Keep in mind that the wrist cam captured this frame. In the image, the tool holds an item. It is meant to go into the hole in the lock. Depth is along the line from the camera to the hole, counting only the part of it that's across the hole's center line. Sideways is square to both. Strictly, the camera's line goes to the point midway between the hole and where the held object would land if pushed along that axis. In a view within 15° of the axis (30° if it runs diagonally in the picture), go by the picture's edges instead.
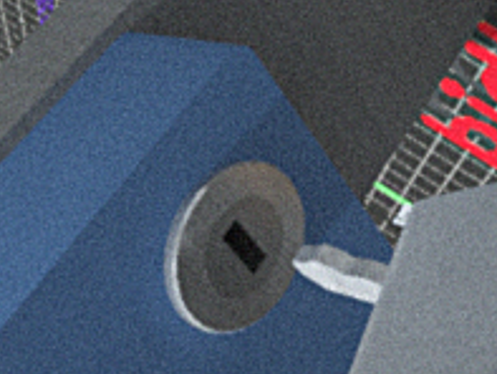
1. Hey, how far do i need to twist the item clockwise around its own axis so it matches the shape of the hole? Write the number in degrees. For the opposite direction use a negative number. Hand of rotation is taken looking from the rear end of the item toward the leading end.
1
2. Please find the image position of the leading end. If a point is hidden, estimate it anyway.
(301, 258)
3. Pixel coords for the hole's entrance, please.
(244, 247)
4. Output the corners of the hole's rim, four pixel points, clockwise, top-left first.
(235, 218), (267, 255), (253, 275), (221, 238)
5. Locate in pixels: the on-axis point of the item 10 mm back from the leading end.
(358, 274)
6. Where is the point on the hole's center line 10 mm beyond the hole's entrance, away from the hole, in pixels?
(296, 261)
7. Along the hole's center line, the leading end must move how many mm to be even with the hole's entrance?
11.4 mm
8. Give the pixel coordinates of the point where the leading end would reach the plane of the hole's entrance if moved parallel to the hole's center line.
(242, 241)
